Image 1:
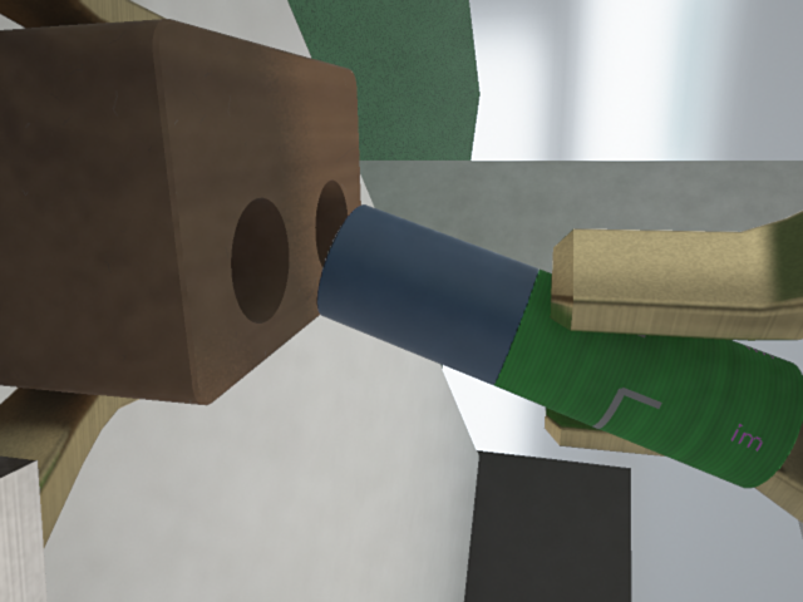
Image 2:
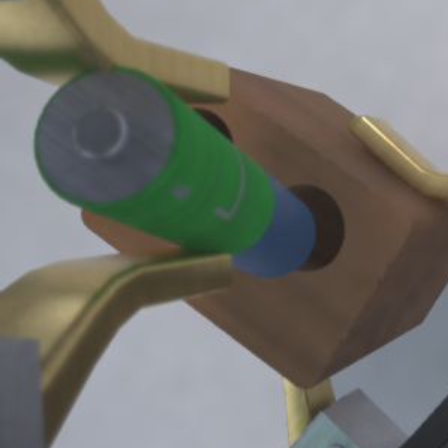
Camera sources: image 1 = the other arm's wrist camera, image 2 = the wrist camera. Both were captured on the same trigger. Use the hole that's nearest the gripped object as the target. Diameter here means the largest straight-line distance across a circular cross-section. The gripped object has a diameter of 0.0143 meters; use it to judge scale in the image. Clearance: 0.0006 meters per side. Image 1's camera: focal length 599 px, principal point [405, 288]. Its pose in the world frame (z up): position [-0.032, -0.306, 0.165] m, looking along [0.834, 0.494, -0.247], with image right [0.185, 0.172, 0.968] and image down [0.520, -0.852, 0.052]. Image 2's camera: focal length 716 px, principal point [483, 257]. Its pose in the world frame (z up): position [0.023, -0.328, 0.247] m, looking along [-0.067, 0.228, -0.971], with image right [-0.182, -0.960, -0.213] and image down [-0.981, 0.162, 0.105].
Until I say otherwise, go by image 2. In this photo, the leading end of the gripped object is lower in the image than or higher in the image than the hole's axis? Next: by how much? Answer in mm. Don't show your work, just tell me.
Lower, 0.4 mm
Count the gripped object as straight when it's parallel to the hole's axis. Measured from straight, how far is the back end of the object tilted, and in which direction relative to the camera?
13.8°, toward the camera
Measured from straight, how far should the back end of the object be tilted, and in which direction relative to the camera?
13.8°, away from the camera
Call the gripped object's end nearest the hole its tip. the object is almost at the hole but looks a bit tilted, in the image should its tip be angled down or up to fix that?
its tip should be angled up.
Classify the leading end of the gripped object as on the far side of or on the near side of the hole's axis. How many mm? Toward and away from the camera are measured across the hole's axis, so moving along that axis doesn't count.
Far side, 0.3 mm
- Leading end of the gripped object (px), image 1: [342, 259]
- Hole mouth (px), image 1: [263, 261]
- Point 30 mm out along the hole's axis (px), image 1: [507, 269]
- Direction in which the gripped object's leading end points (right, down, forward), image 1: [-0.92, -0.36, 0.16]
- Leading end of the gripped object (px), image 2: [272, 234]
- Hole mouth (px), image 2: [304, 228]
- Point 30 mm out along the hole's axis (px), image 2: [199, 240]
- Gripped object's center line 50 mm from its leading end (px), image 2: [105, 135]
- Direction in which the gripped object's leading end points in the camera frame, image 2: [0.02, 0.15, 0.99]
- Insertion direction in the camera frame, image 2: [0.23, -0.10, 0.97]
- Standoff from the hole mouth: 10.4 mm
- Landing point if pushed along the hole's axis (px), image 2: [303, 230]
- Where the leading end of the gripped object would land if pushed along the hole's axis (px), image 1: [262, 257]
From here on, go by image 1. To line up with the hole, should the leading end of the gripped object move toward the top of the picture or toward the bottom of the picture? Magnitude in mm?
Down, 0.5 mm
